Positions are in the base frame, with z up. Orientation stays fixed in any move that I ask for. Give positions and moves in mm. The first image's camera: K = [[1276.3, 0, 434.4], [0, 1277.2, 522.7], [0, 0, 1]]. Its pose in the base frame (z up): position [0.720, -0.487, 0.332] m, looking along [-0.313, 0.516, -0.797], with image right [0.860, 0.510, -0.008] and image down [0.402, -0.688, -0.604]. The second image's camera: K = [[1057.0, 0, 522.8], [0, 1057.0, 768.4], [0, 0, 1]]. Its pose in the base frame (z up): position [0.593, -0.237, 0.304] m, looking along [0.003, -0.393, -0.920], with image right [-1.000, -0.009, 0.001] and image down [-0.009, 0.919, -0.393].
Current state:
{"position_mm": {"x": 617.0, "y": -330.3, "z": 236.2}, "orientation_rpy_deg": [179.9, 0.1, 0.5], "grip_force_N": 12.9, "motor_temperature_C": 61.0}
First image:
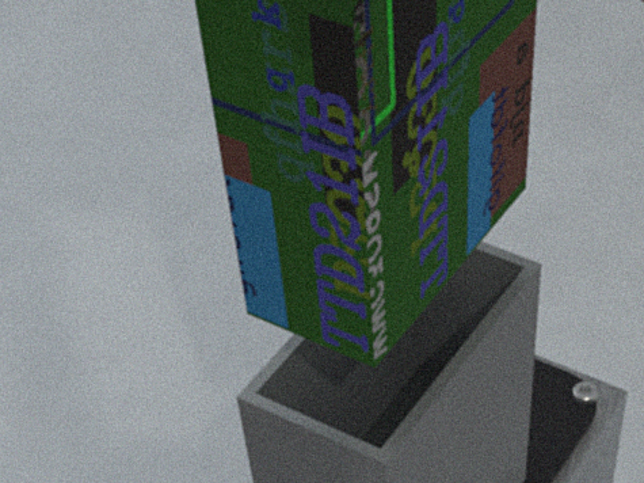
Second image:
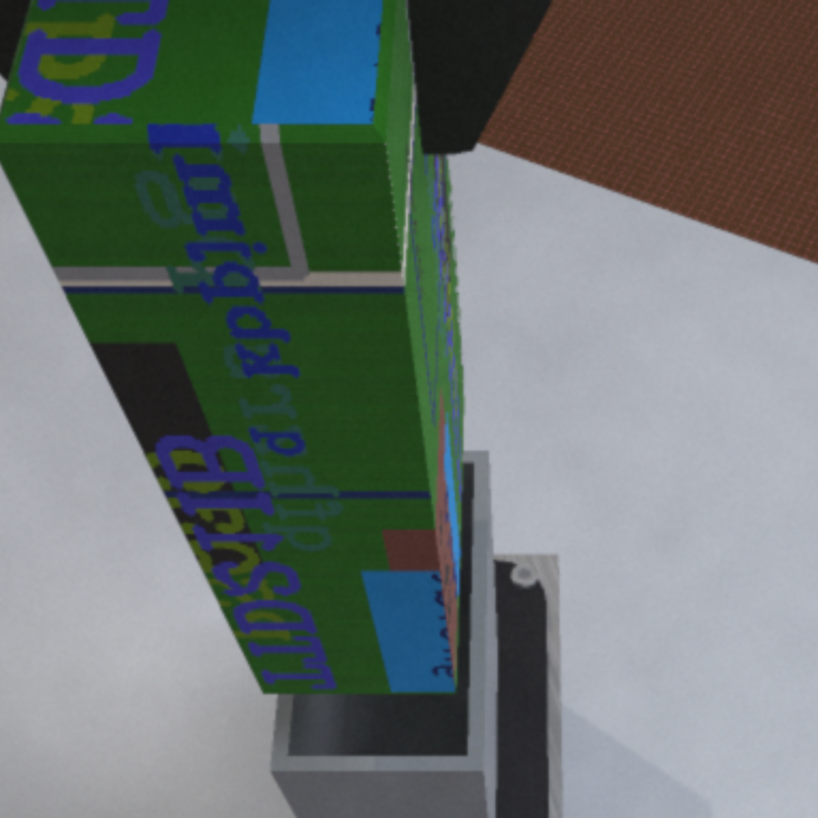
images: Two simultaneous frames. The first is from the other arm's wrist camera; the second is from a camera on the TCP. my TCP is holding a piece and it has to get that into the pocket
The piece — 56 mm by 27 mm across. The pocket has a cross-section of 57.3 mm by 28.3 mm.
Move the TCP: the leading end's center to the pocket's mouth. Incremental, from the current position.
{"x": 0.0, "y": -0.1, "z": -19.5}
